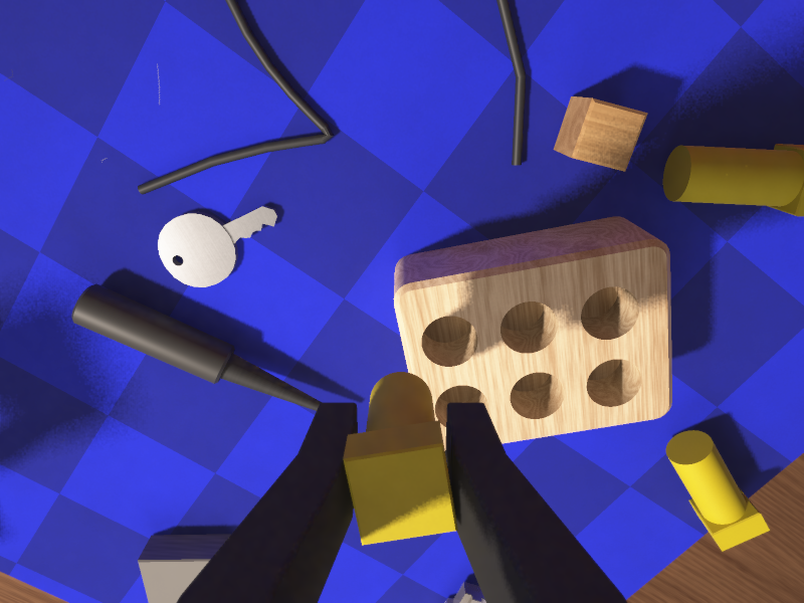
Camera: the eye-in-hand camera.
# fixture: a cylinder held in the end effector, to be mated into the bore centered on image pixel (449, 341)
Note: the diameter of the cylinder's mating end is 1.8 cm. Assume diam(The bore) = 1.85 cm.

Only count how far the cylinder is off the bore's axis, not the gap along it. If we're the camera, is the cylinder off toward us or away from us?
away from us
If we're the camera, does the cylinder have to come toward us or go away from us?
toward us
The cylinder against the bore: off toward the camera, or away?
away
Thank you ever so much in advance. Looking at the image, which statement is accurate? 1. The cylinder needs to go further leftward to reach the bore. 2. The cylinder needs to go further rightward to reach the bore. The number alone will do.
2
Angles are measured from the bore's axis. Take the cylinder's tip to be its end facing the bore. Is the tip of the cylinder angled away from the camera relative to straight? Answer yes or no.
yes
